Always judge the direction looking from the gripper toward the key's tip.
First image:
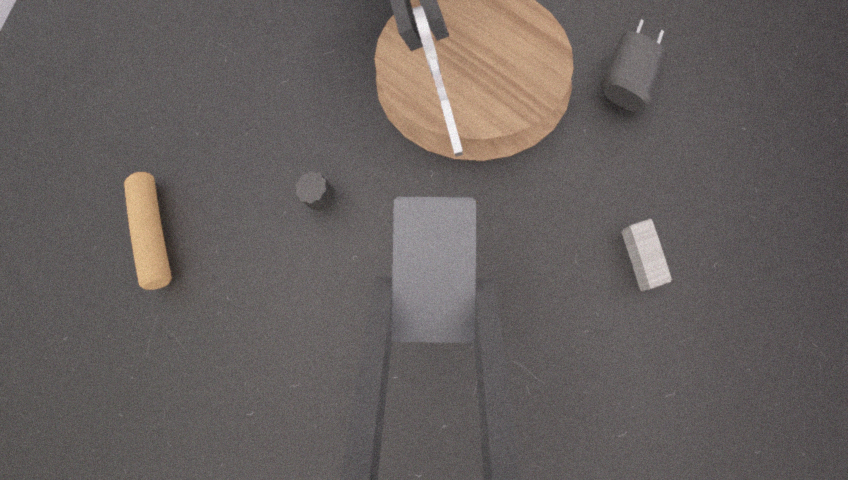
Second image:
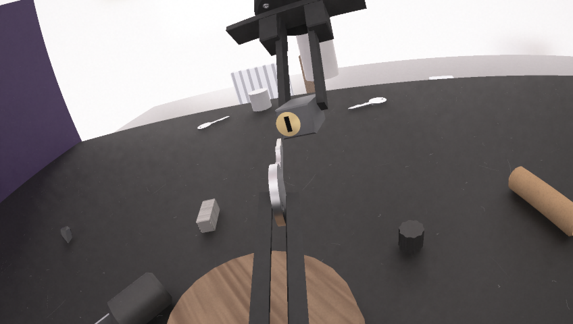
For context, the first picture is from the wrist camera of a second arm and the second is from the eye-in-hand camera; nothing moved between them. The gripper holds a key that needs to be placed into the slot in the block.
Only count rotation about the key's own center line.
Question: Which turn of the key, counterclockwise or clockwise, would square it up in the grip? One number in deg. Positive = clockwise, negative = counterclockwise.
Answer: 11

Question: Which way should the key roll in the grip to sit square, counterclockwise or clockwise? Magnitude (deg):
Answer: 11° clockwise
